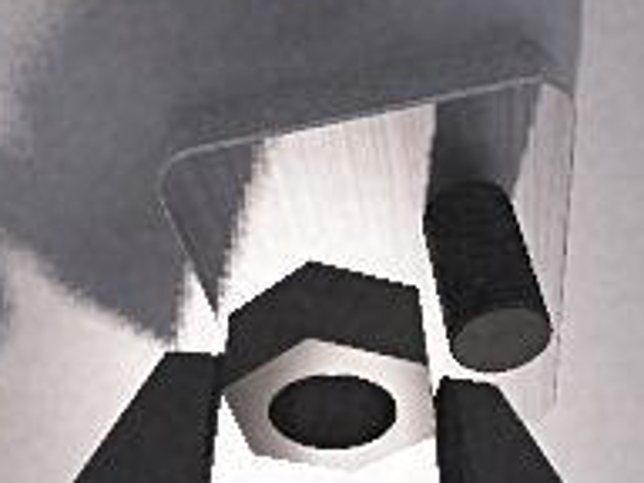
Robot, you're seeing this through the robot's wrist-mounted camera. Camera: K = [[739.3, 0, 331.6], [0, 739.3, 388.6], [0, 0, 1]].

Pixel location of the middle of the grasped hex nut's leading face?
[332, 335]
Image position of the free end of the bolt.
[501, 342]
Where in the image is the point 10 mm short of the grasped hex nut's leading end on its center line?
[332, 392]
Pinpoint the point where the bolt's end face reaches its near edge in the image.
[499, 310]
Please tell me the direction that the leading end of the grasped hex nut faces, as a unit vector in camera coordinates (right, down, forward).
[0.00, -0.79, 0.62]
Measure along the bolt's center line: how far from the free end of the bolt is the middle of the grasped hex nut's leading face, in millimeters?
2.4 mm
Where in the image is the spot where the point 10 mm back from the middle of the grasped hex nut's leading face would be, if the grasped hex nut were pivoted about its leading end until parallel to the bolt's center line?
[337, 391]
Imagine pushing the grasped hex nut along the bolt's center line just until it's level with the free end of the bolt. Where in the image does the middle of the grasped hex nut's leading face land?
[331, 323]
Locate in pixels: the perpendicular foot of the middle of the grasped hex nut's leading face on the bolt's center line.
[504, 354]
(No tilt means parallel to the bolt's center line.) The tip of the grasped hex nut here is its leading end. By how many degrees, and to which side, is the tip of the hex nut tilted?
4° to the right
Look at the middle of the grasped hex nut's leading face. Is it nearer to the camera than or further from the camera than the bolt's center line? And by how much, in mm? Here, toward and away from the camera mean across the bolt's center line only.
11.3 mm nearer
